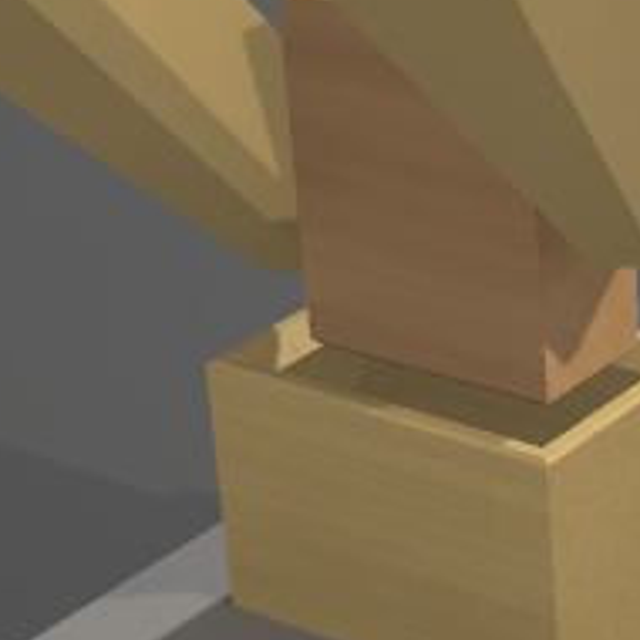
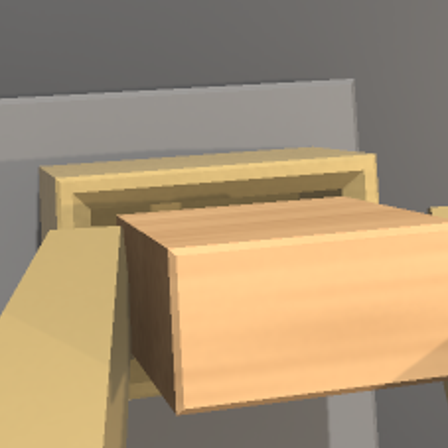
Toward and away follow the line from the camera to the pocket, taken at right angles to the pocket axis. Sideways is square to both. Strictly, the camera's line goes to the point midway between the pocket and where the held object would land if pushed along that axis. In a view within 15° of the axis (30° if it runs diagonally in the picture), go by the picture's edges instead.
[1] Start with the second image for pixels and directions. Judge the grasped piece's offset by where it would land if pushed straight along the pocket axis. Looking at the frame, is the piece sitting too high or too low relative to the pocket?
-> Too high
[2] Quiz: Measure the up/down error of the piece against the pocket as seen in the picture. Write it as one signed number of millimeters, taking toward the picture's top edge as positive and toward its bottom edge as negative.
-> +1 mm
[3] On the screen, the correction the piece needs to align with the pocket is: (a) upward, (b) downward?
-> (b) downward
